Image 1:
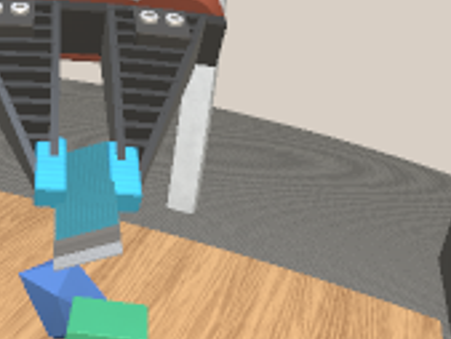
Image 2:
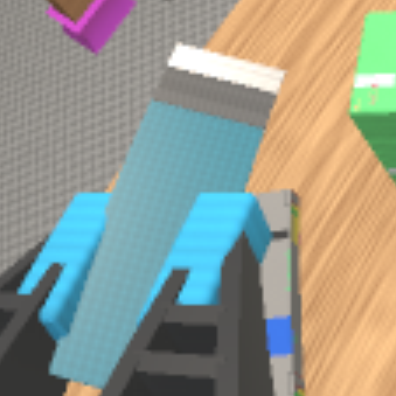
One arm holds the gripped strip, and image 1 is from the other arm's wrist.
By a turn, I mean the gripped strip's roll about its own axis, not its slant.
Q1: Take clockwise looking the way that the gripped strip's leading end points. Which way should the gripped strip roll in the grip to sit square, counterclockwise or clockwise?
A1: Counterclockwise
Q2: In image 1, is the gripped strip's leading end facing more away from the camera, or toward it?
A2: Toward
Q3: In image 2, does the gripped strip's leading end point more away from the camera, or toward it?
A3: Away
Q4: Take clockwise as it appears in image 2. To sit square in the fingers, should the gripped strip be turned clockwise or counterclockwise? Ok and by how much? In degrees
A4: Counterclockwise, 23 degrees
